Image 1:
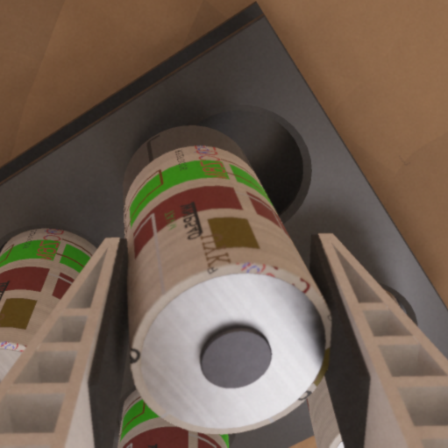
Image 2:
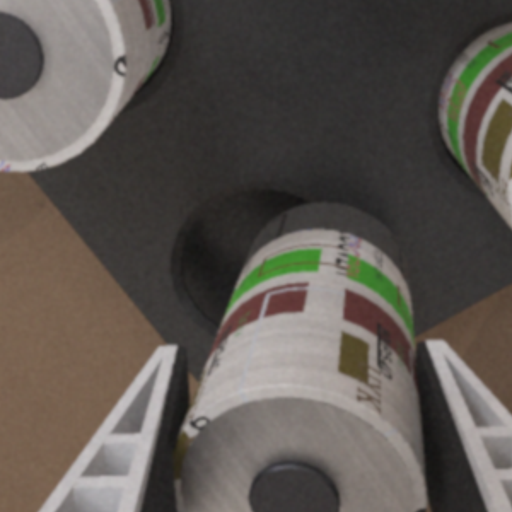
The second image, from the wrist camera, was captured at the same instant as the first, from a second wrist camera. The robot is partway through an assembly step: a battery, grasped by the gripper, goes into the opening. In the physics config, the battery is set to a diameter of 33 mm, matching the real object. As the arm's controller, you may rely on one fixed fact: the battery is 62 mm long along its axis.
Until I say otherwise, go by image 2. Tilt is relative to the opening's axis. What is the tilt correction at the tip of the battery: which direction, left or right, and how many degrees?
Left, 8°
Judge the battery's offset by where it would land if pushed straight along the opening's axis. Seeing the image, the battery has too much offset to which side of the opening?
The right
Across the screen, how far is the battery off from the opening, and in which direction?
12.9 mm to the right
